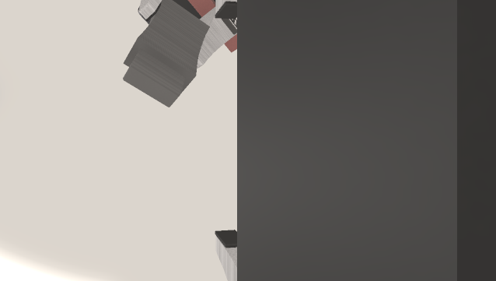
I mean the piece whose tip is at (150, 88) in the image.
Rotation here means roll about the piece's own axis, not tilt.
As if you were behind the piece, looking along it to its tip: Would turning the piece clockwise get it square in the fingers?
No

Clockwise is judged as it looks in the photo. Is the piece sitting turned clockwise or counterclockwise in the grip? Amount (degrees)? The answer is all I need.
Counterclockwise, 15.5 degrees

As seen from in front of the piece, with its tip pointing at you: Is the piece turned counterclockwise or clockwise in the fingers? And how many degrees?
Counterclockwise, 15.5 degrees

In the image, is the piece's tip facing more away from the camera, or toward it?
Toward

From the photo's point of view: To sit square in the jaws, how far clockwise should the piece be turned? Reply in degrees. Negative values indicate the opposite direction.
+15.5
